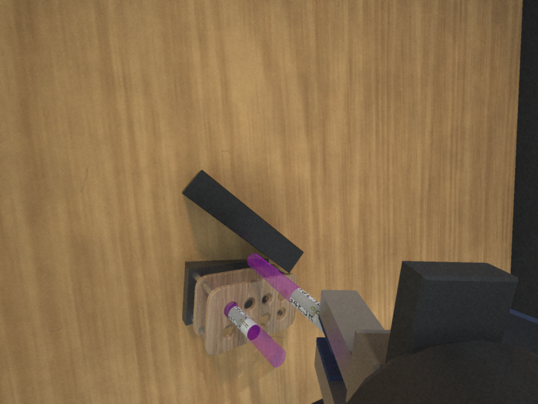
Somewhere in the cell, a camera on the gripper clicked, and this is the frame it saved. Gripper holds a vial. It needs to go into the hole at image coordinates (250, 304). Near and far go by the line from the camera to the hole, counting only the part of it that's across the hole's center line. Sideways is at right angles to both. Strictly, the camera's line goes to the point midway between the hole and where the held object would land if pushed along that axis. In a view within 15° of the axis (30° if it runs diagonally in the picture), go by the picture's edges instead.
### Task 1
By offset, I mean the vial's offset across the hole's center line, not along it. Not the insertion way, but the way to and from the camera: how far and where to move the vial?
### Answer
25 mm farther from the camera
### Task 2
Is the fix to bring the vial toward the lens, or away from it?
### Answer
Away from the lens, 25 mm.
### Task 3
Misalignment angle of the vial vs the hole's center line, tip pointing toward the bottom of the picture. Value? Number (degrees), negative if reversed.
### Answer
-7
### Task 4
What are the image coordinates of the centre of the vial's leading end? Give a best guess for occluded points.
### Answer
(252, 259)
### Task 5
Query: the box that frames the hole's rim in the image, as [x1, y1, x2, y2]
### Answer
[244, 297, 255, 310]
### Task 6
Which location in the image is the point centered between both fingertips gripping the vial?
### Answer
(333, 327)
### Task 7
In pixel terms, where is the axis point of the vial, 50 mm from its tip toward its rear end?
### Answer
(300, 299)
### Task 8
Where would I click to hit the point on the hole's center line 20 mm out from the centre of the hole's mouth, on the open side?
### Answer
(266, 318)
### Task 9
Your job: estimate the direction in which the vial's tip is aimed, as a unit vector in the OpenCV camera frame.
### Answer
[-0.53, -0.19, 0.83]
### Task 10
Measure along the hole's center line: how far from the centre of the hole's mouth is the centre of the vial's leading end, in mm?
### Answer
6 mm
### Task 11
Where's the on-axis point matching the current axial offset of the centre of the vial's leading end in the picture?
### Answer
(255, 308)
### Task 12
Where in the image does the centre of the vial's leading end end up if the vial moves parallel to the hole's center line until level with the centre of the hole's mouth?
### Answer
(247, 256)
